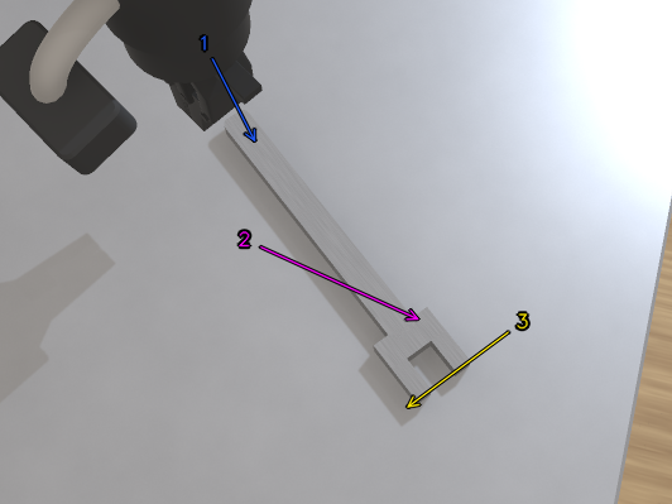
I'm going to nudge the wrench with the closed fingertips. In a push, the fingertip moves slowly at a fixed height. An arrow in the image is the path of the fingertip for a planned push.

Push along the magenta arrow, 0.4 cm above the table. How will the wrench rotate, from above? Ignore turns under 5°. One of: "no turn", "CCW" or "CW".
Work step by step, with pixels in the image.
The push goes from (260, 247) to (417, 318).
In the image, it goes mostly right.
The center of mass is at (343, 257).
The push's line passes below the center of mass.
Pushing right, below the center of mass, turns it counterclockwise.
Answer: CCW
